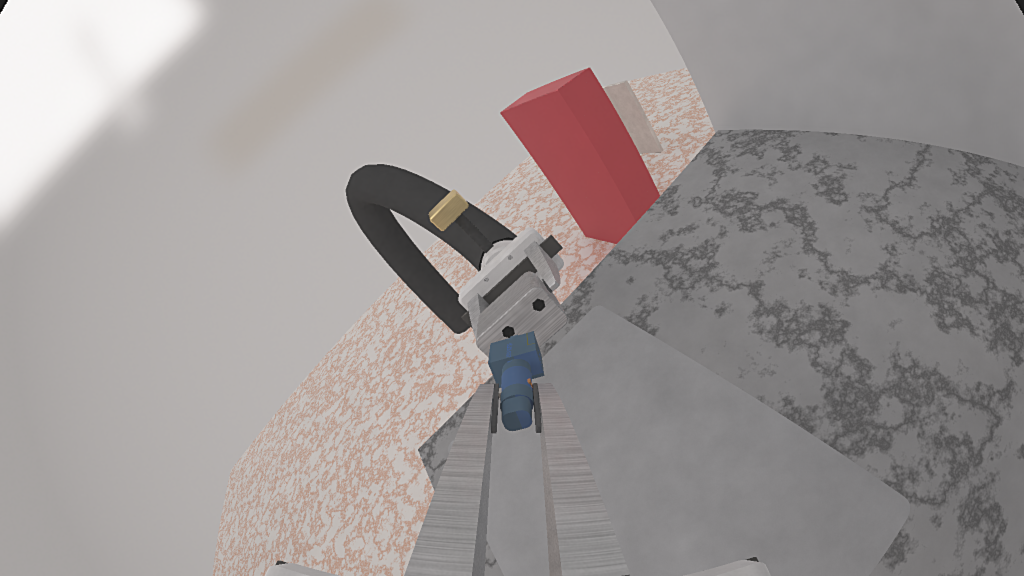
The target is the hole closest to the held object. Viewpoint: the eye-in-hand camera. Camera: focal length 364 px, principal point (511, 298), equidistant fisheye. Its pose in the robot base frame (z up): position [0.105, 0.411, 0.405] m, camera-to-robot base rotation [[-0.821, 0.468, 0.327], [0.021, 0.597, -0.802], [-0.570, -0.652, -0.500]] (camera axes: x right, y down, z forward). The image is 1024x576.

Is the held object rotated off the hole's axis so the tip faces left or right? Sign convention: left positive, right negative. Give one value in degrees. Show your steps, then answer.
Tip at (516, 340)
50 mm back along its center line: (516, 387)
If it were straight, that would be at (523, 382)
The difference has a component of 7.2 px left
At about 2.13 px/mm, that's 7.2 / 2.13 = 3.4 mm
Its tail end leans asin(3.4 / 50) = 4° that way, so its tip points right
Answer: -4

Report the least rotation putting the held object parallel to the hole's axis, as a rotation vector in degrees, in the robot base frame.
[1, -1, 5]

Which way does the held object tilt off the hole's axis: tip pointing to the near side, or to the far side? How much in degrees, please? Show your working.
Tip at (516, 340)
50 mm back along its center line: (516, 387)
If it were straight, that would be at (523, 382)
The difference has a component of 4.6 px to the far side
At about 1.82 px/mm, that's 4.6 / 1.82 = 2.5 mm
Its tail end leans asin(2.5 / 50) = 3° that way, so its tip points to the near side
Answer: Near side, 3°

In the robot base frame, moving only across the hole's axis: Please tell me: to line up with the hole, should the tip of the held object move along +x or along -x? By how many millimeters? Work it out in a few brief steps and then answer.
Move right ≈ -4.0 mm, along [-0.88, -0.08, -0.48]
Move to the far side ≈ 5.5 mm, along [0.43, 0.34, -0.84]
x: -4.0 × -0.88 + 5.5 × 0.43 = 5.9 mm
Answer: +x, 5.9 mm

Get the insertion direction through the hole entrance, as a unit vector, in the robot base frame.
[0.23, -0.94, -0.27]

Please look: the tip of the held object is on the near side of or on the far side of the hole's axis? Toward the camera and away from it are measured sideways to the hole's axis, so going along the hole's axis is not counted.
Near side

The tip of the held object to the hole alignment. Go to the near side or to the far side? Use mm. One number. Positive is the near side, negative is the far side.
-5.5

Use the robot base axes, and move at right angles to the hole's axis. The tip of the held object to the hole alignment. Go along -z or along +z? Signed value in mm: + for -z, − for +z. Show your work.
Move right ≈ -4.0 mm, along [-0.88, -0.08, -0.48]
Move to the far side ≈ 5.5 mm, along [0.43, 0.34, -0.84]
z: -4.0 × -0.48 + 5.5 × -0.84 = -2.7 mm
Answer: 2.7

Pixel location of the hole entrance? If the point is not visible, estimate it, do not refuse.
(508, 332)

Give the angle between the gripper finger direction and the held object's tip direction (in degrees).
0°

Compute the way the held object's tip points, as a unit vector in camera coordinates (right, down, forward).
[0.01, -0.34, 0.94]

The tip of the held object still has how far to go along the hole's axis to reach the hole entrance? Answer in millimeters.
29.6 mm
